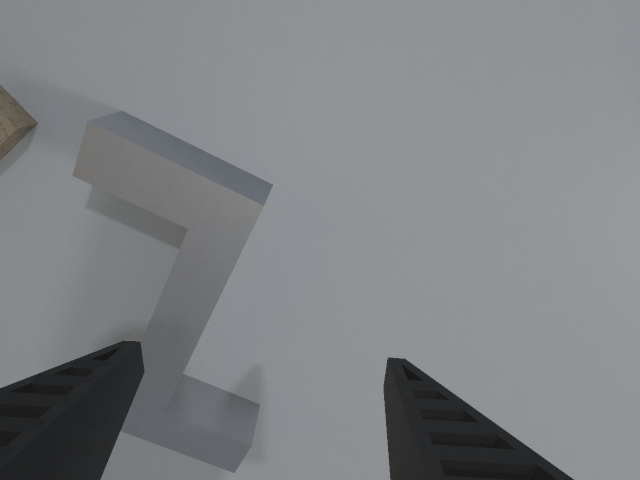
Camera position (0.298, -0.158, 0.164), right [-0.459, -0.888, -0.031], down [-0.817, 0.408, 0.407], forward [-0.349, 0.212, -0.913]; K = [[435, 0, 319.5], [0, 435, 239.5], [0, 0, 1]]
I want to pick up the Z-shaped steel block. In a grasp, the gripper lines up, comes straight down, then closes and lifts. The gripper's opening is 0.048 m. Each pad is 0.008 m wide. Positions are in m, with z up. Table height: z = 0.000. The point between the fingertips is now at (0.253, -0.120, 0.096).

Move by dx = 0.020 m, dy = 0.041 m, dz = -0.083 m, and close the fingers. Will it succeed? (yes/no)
no

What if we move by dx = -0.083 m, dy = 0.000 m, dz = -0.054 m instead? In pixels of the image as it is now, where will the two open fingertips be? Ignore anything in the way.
(332, 423) and (459, 431)

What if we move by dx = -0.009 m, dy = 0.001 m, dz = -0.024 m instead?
(198, 321) and (385, 333)

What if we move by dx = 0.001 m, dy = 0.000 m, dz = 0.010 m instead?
(116, 392) and (390, 410)

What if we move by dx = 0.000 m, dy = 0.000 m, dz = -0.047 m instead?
(206, 253) and (368, 263)

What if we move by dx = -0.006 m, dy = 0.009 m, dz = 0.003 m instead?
(120, 404) and (359, 420)

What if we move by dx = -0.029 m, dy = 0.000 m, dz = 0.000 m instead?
(222, 453) and (439, 467)
